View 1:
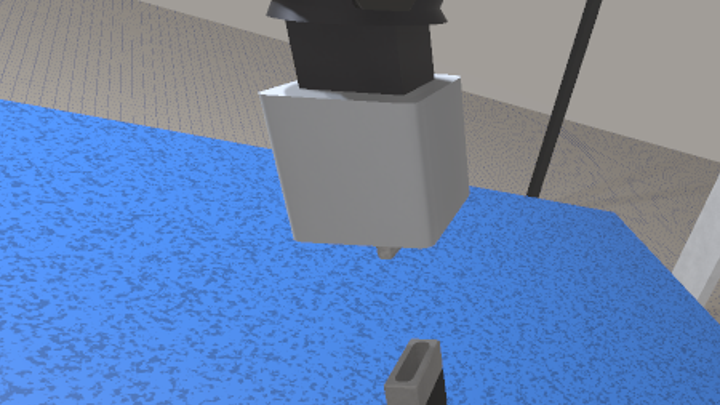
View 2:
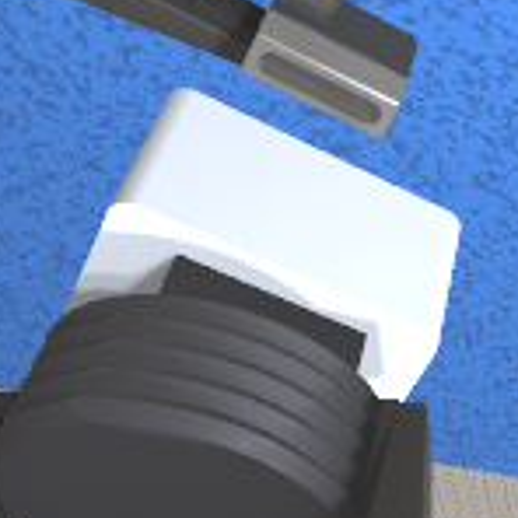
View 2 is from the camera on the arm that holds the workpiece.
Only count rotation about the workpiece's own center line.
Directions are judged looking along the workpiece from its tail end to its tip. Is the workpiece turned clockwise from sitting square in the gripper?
yes
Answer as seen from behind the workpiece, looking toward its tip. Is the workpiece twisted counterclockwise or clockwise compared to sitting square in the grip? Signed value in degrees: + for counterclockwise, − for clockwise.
-29
